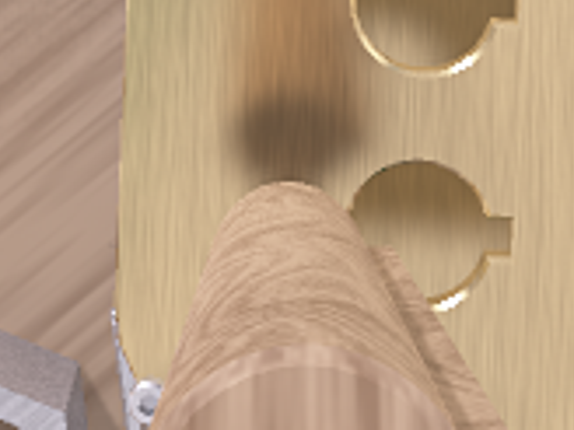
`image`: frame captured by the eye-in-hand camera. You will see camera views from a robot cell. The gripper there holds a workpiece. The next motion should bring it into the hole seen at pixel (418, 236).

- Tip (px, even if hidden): (287, 268)
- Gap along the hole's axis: 17.7 mm
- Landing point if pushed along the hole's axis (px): (288, 201)
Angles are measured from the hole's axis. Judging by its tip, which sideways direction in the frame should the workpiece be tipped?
Right
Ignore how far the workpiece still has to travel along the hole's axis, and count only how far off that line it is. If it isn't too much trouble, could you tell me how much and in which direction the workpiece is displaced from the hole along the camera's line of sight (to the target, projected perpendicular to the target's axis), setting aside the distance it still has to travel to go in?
6.3 mm toward the camera
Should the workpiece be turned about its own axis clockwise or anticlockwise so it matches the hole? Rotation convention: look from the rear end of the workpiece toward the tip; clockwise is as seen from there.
Clockwise
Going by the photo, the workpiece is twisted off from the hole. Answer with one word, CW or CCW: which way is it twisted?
CCW
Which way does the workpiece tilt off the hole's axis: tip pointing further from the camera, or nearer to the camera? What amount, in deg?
18 deg further
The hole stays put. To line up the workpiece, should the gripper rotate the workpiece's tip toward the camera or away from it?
Rotate the tip 18° toward the camera.
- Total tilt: 19 deg
